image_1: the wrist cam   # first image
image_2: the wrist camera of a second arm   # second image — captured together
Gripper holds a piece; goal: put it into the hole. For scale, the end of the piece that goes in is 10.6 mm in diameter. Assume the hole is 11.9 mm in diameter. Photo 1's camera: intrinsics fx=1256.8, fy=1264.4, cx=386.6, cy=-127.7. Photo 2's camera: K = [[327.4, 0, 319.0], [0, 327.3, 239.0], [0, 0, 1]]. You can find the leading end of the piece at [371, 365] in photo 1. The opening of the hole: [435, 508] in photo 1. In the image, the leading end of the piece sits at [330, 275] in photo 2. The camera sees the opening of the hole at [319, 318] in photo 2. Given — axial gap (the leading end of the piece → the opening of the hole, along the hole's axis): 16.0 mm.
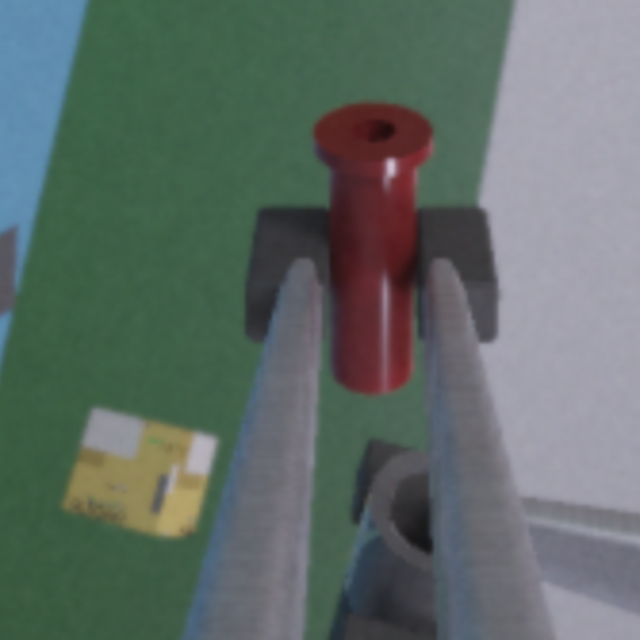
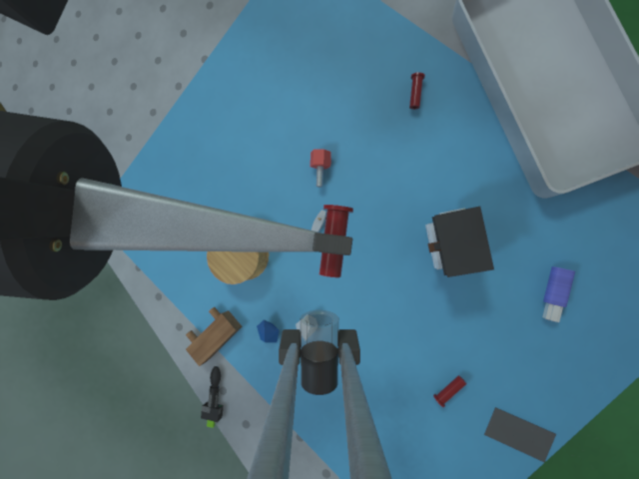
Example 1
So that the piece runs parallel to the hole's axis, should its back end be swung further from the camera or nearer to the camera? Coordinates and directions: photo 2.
nearer

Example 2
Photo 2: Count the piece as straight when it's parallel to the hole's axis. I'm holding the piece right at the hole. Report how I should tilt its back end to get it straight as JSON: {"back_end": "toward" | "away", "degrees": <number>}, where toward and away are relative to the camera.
{"back_end": "toward", "degrees": 12}

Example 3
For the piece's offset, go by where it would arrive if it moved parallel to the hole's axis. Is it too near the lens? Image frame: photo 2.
No

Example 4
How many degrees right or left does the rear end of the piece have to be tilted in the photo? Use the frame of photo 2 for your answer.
7° left.

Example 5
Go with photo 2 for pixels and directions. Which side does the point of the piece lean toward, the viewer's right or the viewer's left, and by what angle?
The viewer's left, 7°
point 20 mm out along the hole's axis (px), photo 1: [471, 396]
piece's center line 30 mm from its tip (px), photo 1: [373, 153]
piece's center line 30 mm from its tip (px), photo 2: [337, 213]
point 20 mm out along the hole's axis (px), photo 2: [319, 276]
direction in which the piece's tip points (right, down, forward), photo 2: [-0.12, 0.99, 0.02]
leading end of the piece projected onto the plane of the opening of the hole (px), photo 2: [329, 306]
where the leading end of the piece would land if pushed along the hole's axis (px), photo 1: [348, 454]
